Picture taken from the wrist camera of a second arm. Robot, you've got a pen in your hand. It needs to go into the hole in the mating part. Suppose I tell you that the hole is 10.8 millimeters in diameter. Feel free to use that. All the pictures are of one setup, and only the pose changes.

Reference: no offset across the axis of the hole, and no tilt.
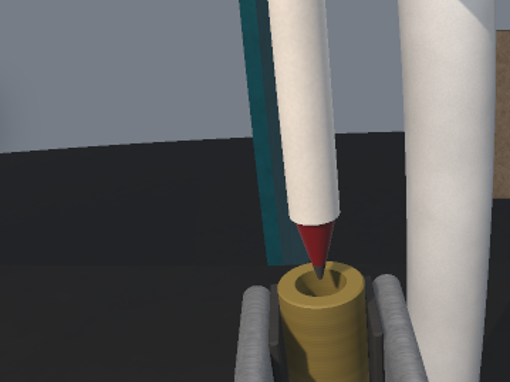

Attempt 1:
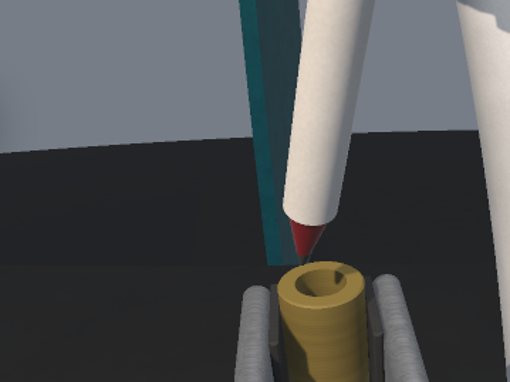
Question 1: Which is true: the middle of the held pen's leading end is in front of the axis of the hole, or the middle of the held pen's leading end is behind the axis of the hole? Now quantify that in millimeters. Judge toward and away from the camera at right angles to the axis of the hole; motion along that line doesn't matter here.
in front, 4.2 mm
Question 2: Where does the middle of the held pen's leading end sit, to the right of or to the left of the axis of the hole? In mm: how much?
left, 3.4 mm
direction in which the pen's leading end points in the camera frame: [-0.13, 0.74, 0.66]

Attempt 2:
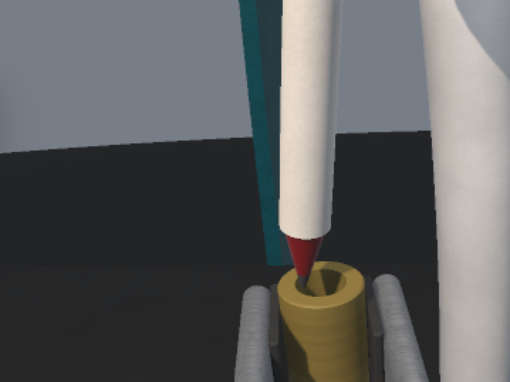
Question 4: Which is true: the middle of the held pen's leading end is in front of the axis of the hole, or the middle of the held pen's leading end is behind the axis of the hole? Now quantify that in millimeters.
in front, 1.3 mm
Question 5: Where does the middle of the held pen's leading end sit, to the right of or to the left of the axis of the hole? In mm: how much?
left, 3.6 mm
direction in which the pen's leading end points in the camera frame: [-0.05, 0.85, 0.52]

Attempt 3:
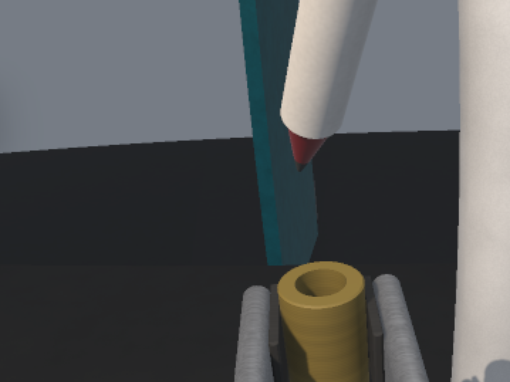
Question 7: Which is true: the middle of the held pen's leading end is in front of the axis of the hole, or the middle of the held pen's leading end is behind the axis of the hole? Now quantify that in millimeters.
in front, 10.2 mm
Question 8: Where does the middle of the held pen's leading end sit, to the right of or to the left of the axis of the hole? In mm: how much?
left, 2.0 mm
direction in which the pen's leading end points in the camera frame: [-0.17, 0.52, 0.84]

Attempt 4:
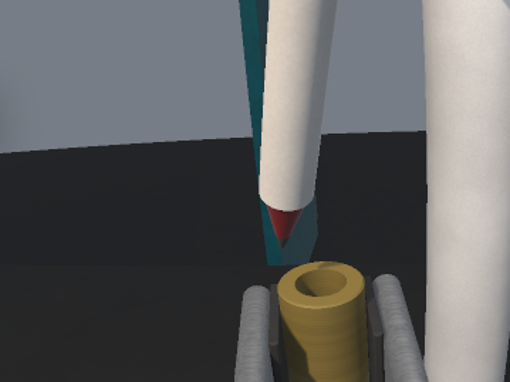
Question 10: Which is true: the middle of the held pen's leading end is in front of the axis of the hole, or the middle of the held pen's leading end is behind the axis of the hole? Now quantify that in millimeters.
in front, 2.3 mm
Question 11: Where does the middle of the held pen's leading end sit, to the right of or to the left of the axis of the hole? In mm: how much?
left, 7.0 mm
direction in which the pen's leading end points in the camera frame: [-0.11, 0.69, 0.71]

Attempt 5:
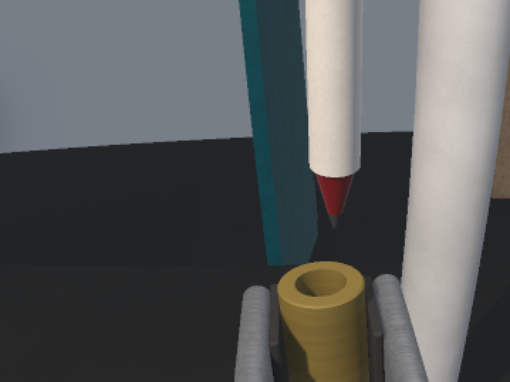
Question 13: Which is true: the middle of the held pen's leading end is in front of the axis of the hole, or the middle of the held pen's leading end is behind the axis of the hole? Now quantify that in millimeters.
behind, 5.3 mm
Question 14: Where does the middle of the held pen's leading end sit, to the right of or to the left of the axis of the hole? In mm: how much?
right, 3.9 mm
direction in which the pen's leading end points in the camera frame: [0.00, 0.82, 0.57]

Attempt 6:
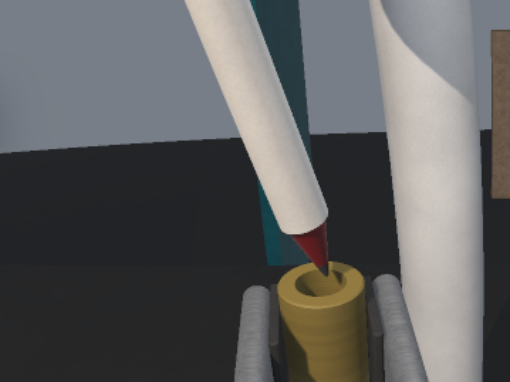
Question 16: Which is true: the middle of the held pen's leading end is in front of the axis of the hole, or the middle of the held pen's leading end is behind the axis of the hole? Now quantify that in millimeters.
in front, 0.1 mm
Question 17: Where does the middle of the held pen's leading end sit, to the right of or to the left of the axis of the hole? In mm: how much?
right, 1.4 mm
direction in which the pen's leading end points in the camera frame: [0.29, 0.78, 0.55]

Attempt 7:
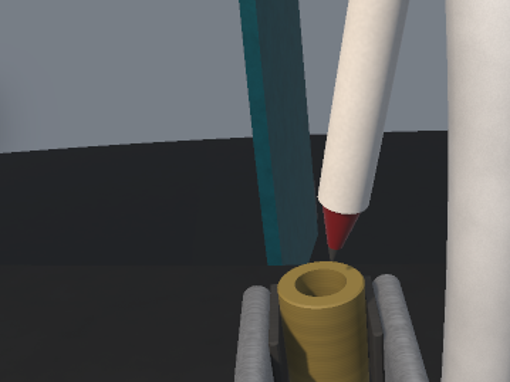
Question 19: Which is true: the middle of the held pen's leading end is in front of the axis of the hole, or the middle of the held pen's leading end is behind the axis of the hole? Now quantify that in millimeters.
behind, 0.8 mm
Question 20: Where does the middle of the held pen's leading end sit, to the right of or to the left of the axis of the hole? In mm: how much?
right, 2.8 mm
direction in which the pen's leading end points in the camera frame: [-0.14, 0.81, 0.57]
